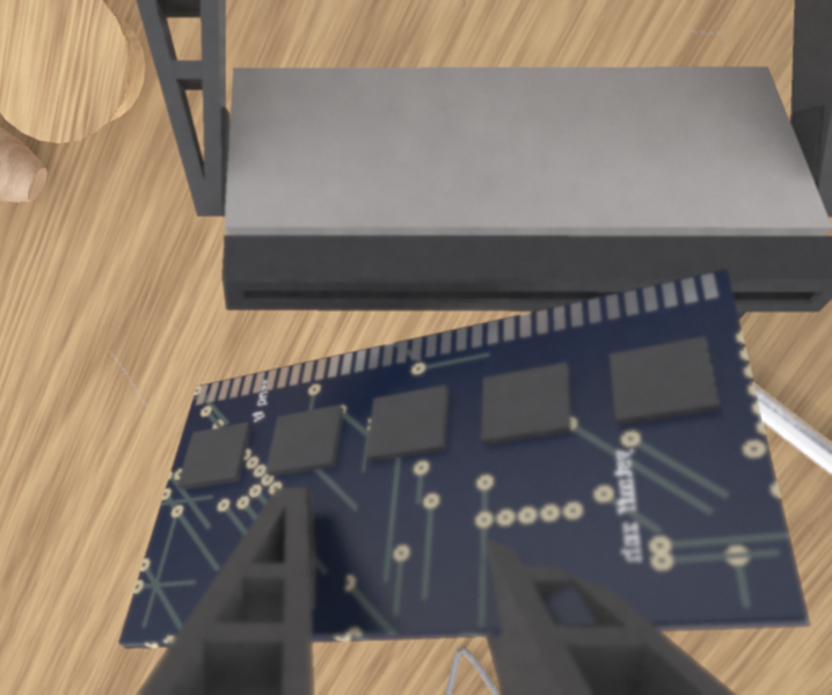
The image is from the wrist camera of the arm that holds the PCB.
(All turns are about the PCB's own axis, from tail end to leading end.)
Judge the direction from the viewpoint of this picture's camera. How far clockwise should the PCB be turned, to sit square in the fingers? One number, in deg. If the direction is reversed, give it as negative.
29

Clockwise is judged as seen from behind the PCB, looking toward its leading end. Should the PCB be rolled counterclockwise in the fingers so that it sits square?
No

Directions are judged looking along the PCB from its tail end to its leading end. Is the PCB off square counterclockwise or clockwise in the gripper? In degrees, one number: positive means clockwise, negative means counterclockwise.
-29
